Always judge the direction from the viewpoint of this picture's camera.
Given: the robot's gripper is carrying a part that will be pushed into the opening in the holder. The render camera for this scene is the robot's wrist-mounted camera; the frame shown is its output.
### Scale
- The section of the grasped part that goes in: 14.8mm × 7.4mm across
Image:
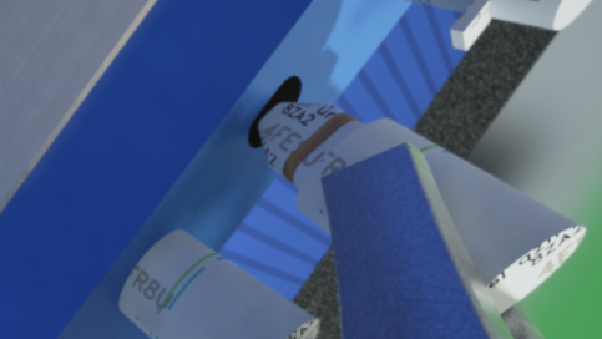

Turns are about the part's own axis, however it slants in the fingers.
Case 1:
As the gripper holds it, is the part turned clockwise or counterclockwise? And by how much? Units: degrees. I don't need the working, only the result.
clockwise, 13°
